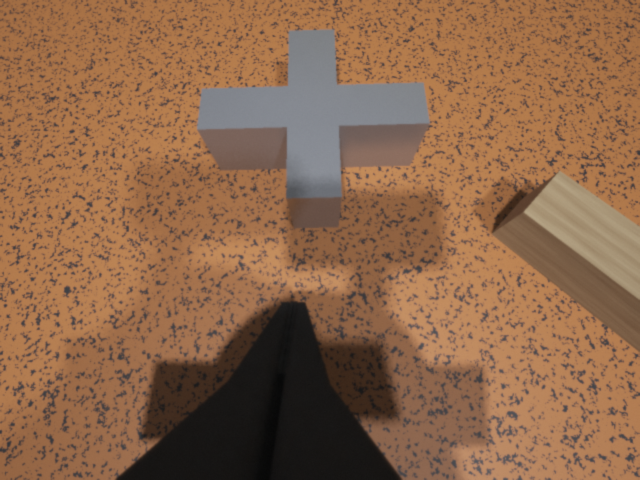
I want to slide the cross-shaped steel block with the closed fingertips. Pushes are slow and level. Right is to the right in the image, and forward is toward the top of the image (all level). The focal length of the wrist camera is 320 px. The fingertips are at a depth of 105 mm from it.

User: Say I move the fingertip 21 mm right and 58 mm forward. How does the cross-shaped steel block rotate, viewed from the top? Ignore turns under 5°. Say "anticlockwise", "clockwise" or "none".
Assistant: anticlockwise
